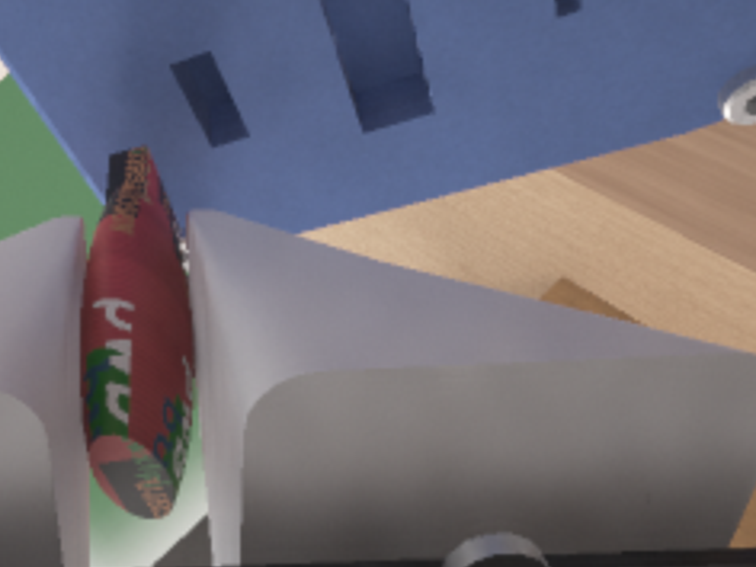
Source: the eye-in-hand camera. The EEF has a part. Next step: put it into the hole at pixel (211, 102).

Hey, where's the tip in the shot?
x=146, y=190
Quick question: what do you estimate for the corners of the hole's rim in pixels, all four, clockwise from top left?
x=168, y=65, x=210, y=50, x=250, y=136, x=212, y=148
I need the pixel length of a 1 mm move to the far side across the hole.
7.3
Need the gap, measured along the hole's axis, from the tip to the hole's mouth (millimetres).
2.5 mm
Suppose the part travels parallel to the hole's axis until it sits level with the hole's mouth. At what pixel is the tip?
x=146, y=173
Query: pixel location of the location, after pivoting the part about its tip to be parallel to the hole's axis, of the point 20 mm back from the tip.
x=149, y=345
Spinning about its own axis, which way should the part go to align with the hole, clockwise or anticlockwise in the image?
It should go anticlockwise.
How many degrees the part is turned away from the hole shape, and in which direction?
5° clockwise
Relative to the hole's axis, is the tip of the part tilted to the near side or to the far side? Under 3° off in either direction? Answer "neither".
far side
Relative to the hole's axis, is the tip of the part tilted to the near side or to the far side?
far side
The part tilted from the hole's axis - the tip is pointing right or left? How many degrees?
right, 2°
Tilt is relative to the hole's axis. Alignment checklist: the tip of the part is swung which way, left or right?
right
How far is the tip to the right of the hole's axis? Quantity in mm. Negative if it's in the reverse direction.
-7.2
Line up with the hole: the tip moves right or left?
right
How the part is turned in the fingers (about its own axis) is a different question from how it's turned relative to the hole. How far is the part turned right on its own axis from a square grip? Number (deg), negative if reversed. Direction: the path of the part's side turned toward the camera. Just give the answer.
-17
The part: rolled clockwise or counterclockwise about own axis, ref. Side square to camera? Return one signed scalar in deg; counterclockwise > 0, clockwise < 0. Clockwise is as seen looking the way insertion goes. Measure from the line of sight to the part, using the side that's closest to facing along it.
20
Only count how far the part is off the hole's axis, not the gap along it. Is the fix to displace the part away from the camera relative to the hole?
No
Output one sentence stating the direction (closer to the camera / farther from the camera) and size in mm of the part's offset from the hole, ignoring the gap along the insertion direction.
The part is 10.1 mm farther from the camera.
